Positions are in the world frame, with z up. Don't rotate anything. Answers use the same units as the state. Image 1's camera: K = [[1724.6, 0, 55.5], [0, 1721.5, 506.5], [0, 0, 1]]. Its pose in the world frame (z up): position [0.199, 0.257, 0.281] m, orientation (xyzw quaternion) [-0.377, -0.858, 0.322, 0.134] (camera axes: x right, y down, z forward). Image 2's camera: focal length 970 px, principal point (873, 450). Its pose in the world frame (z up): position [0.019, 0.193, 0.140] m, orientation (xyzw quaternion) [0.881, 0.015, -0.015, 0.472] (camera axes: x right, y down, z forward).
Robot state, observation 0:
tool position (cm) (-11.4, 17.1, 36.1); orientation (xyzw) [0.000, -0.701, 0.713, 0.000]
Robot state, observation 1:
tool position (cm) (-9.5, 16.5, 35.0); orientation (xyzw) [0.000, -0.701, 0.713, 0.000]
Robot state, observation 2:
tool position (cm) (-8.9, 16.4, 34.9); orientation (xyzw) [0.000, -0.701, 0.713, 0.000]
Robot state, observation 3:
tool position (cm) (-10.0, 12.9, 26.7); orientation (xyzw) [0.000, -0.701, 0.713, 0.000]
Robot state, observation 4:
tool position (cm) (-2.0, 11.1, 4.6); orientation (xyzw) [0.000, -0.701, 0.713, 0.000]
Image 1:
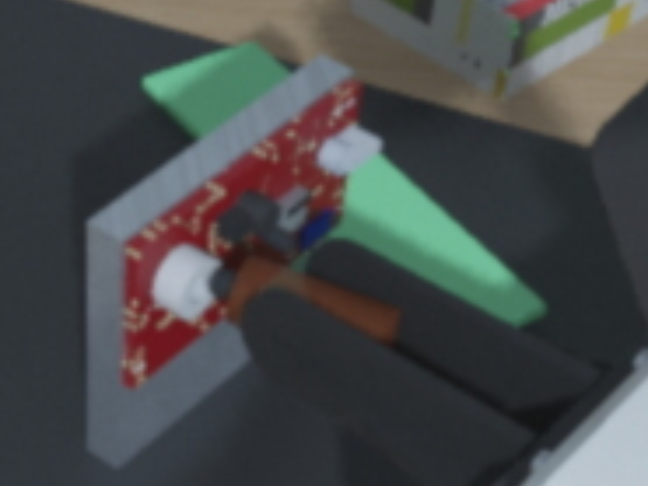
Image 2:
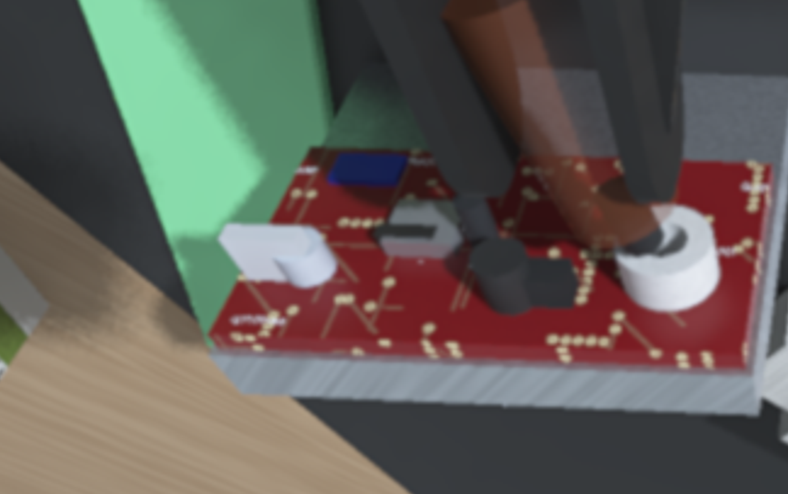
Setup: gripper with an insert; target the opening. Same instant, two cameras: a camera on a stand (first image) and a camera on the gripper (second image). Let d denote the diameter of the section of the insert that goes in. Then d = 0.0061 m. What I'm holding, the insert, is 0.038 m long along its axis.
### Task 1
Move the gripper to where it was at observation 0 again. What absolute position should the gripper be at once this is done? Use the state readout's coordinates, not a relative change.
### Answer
(-11.4, 17.1, 36.1)
